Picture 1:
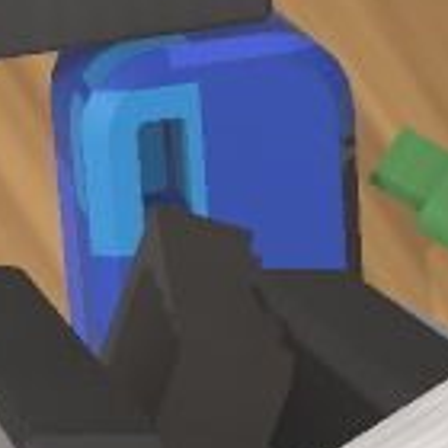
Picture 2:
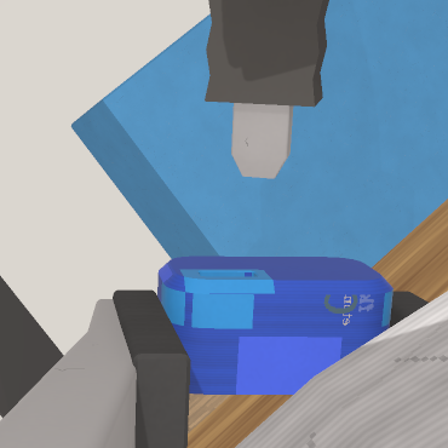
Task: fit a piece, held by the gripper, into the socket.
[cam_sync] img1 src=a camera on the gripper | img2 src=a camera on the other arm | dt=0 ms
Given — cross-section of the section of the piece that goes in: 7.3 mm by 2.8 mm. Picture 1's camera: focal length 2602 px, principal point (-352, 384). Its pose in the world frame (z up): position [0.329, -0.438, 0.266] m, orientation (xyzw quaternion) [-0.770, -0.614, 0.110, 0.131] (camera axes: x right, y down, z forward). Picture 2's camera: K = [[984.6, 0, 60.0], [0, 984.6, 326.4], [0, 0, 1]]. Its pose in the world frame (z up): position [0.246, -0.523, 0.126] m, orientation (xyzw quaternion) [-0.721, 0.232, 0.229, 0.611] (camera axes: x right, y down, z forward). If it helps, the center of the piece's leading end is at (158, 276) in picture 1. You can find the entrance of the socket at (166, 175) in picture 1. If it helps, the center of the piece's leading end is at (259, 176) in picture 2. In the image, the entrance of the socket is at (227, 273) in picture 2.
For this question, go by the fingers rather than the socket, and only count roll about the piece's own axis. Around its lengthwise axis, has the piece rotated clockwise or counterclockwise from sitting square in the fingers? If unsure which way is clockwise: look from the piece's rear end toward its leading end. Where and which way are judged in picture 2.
clockwise
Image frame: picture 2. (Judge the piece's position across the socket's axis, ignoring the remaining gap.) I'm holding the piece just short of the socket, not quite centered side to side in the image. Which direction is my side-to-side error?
Rightward.
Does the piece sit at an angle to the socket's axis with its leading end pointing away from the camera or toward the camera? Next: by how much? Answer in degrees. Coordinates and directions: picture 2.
away, 8°
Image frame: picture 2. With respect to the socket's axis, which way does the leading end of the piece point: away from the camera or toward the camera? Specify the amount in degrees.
away, 8°
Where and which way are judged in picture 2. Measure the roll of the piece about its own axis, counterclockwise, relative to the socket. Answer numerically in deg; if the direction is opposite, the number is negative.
-23
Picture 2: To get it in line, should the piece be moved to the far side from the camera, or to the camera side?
To the far side from the camera, 2.9 mm.
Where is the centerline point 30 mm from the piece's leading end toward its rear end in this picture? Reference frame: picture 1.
(184, 421)
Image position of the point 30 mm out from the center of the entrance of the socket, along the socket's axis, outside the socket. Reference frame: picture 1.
(264, 299)
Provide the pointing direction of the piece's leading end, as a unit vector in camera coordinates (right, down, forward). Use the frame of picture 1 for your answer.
[0.14, -0.31, 0.94]
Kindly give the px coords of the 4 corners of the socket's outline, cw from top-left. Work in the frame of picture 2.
(197, 270), (253, 271), (258, 276), (201, 276)
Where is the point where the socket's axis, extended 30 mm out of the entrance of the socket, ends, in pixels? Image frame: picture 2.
(239, 51)
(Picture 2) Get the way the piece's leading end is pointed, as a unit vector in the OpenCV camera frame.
[0.03, 0.92, 0.40]
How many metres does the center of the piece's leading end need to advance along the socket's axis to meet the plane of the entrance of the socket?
0.0141 m
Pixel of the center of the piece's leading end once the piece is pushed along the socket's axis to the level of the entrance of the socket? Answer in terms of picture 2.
(253, 279)
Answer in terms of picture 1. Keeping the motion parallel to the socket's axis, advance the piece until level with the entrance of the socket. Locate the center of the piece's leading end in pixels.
(120, 220)
